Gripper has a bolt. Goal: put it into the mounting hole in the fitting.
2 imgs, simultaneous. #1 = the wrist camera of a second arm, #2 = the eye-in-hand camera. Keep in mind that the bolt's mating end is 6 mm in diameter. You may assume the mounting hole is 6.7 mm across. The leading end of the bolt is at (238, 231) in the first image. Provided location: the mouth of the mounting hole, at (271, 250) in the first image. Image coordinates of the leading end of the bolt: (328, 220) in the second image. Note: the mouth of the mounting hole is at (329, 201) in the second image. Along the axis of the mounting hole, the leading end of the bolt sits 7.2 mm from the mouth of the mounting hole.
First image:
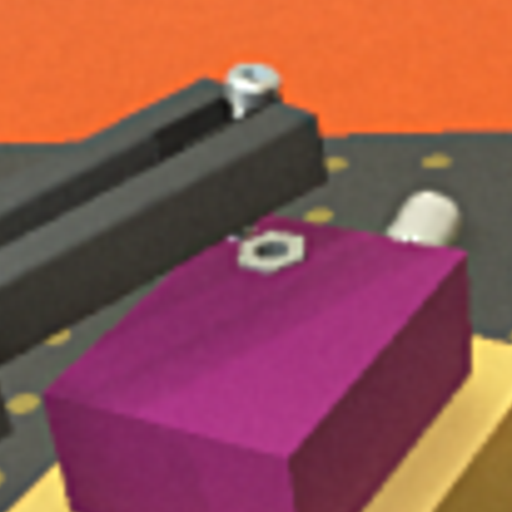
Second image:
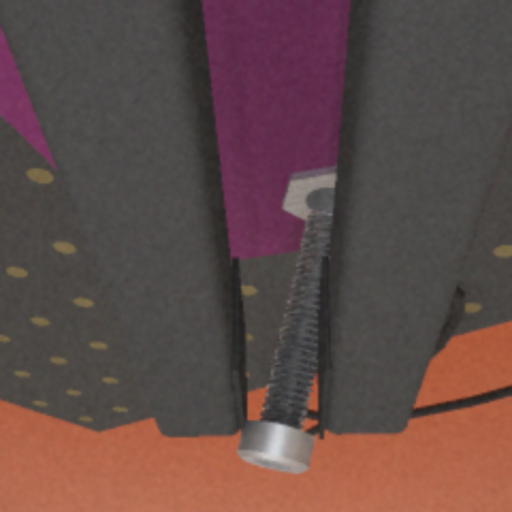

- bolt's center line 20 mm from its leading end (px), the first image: (247, 138)
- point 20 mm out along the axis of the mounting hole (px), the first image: (259, 156)
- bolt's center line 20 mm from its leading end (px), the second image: (294, 367)
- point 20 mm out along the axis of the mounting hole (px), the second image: (322, 334)
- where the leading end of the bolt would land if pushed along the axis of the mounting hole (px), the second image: (331, 171)
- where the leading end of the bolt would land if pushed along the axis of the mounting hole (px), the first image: (243, 265)

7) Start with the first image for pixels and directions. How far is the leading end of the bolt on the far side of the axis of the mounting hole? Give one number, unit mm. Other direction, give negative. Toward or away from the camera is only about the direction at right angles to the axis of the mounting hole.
-4.0

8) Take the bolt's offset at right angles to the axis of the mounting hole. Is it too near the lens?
Yes

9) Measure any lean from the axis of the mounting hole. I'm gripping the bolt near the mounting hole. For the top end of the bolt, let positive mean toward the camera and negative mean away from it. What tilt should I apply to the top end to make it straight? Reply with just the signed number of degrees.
-4

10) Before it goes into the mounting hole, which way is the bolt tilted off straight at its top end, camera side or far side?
Camera side
